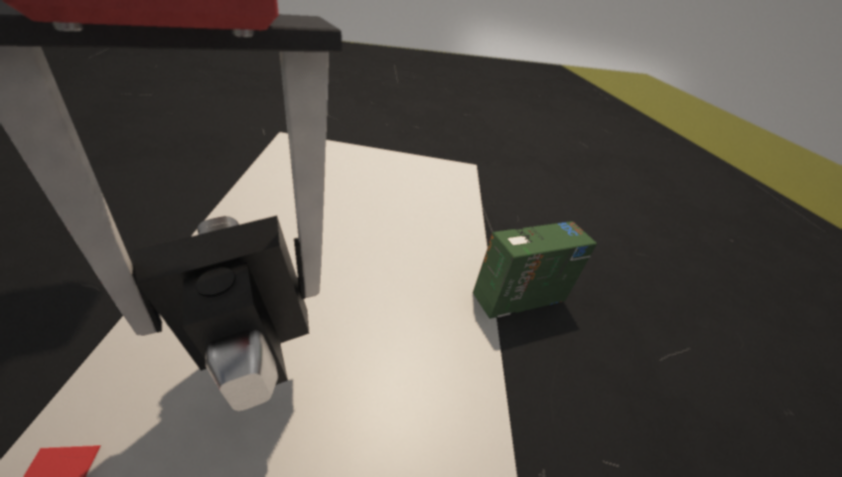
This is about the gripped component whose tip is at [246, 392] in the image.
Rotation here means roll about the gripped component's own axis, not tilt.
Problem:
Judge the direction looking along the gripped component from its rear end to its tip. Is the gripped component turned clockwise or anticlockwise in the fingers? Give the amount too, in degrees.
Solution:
clockwise, 8°
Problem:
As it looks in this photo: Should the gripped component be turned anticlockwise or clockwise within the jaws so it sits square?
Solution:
clockwise
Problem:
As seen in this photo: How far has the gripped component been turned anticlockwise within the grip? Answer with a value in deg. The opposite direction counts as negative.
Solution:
8
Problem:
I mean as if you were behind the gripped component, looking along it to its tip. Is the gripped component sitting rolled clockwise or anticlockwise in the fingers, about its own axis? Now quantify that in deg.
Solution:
clockwise, 8°
